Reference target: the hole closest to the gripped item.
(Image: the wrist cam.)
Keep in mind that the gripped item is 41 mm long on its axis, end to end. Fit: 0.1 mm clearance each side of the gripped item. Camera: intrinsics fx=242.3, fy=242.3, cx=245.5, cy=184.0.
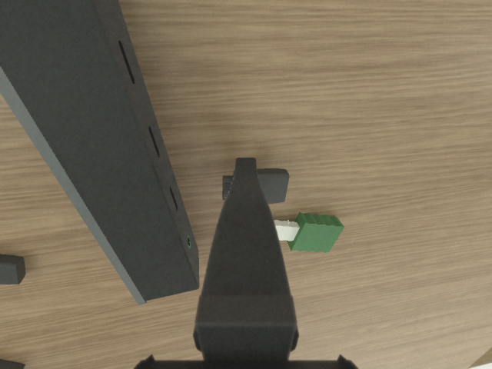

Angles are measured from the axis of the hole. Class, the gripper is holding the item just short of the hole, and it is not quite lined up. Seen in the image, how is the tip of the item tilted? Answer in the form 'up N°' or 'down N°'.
up 8°

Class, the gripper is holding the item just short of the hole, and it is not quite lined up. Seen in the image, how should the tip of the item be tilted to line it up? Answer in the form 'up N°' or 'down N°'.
down 8°

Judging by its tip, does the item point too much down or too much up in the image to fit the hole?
up

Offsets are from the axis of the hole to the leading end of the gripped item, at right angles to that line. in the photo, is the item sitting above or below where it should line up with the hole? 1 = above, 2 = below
1

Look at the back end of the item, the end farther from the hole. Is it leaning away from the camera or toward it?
Away

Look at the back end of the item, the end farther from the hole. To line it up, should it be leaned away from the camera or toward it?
Toward it

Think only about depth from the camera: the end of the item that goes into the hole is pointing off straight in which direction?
Toward the camera
